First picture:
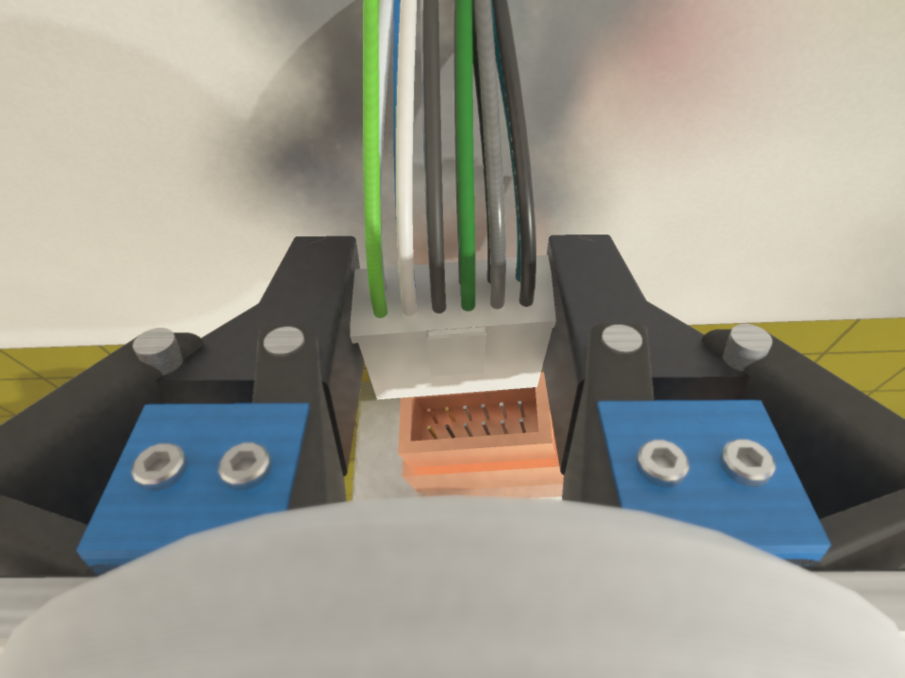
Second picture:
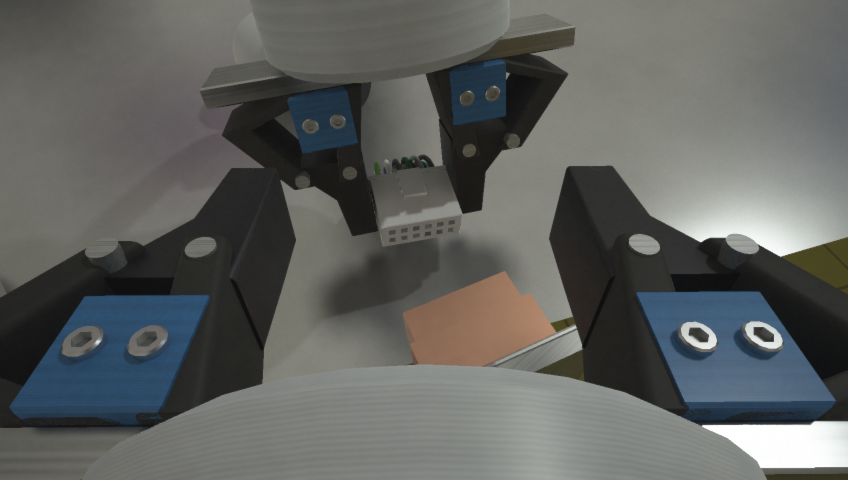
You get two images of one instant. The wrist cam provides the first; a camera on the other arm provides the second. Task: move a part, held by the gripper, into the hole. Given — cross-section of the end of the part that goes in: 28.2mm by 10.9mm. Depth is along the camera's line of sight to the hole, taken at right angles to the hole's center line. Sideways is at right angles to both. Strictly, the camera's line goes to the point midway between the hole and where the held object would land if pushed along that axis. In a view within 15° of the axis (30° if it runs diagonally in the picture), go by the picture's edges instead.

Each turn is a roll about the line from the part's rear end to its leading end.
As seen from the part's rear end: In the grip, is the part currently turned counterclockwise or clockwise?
Counterclockwise
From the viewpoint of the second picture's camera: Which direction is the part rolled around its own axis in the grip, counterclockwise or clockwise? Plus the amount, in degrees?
4° clockwise
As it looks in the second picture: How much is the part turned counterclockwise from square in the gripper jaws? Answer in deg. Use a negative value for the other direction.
-4
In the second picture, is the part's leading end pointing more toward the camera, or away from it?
Toward
